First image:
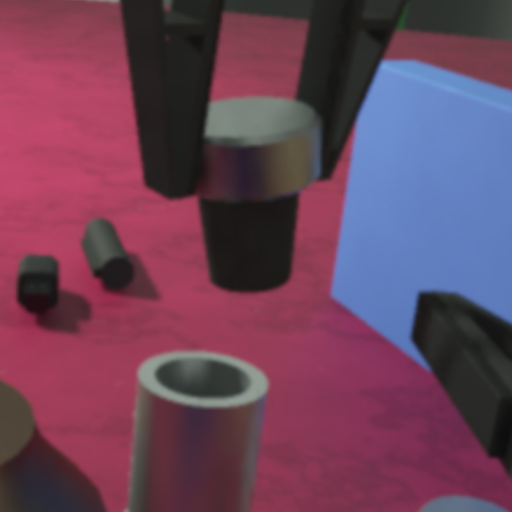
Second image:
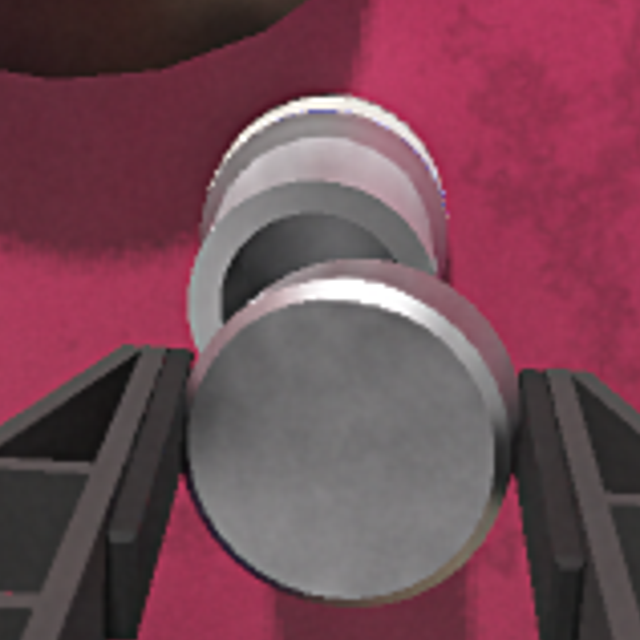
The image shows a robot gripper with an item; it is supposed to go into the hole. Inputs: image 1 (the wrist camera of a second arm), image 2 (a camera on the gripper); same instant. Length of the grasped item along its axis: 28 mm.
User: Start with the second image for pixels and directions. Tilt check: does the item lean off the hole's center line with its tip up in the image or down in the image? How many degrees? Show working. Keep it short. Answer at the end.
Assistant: Tip at (403, 361)
20 mm back along its center line: (359, 422)
If it were straight, that would be at (405, 428)
The difference has a component of 4.2 px up in the image
At about 13.36 px/mm, that's 4.2 / 13.36 = 0.3 mm
Its back end leans asin(0.3 / 20) = 1° that way, so its tip points down in the image
Answer: Down, 1°

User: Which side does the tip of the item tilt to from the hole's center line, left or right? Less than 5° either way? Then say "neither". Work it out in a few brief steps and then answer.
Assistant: Tip at (403, 361)
20 mm back along its center line: (359, 422)
If it were straight, that would be at (405, 428)
The difference has a component of 45.6 px left
At about 13.87 px/mm, that's 45.6 / 13.87 = 3.3 mm
Its back end leans asin(3.3 / 20) = 9° that way, so its tip points right
Answer: Right

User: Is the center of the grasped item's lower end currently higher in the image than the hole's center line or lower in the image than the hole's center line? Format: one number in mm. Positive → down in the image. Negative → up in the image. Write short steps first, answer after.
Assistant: Tip at (403, 361), hole at (313, 306)
Gap along the axis ≈ 17.8 mm
Pushed straight in, it lands at (401, 313)
Its miss has a component of 7.6 px down in the image
Scale that way ≈ 10.88 px/mm
Offset = 7.6 / 10.88 = 0.7 mm
Answer: 0.7
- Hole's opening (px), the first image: (202, 377)
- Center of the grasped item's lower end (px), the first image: (250, 275)
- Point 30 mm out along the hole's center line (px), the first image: (220, 211)
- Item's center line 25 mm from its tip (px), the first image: (246, 134)
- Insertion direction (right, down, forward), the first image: [-0.05, 0.92, 0.40]
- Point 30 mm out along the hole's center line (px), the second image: (299, 390)
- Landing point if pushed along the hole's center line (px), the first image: (238, 369)

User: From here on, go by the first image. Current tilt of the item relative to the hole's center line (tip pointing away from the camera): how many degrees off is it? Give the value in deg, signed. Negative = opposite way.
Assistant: 6

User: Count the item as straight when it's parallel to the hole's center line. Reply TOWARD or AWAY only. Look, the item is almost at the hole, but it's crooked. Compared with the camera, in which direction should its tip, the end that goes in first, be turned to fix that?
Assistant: TOWARD

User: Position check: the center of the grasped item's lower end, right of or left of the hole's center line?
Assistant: Right

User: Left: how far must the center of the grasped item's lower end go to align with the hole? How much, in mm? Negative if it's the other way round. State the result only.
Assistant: 6.1
